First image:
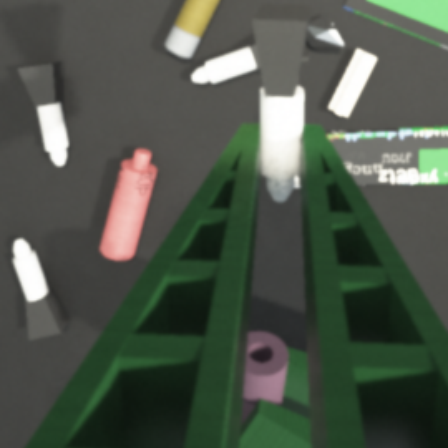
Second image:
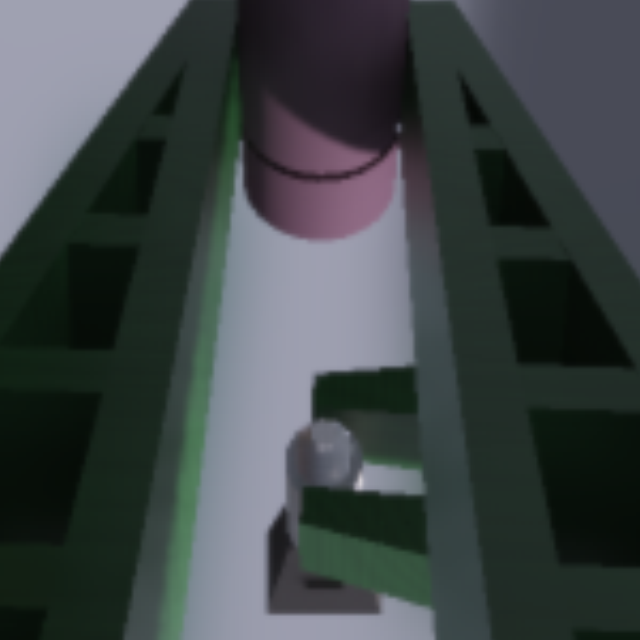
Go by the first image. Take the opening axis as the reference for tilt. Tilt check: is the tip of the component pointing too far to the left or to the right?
right
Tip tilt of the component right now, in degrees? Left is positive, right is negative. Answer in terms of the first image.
-5.5°
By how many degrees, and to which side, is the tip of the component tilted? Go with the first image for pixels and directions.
5.5° to the right
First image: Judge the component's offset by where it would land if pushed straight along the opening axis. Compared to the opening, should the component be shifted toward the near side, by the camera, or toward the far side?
Toward the far side, 1.3 mm.
